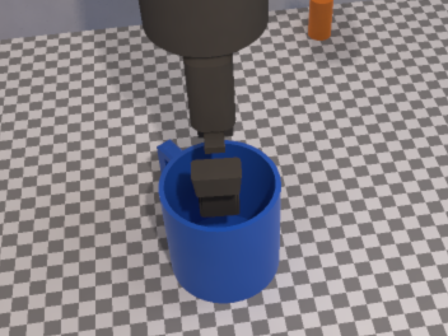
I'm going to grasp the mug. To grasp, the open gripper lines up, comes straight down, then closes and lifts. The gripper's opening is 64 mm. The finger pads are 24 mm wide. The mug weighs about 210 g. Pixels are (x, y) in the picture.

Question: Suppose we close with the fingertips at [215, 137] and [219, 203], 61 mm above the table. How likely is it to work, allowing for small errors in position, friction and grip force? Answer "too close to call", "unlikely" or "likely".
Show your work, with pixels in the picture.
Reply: Way in: clear.
The fingers overlap it by 22 mm from their tips.
Width at the pads: 5 mm
Once gripped, the pads press on it about 10° from head-on.
Weight: about 210 g
Center of mass: [218, 223], 33 mm horizontally from the middle of where it's gripped
The pads can hold that.
Answer: likely
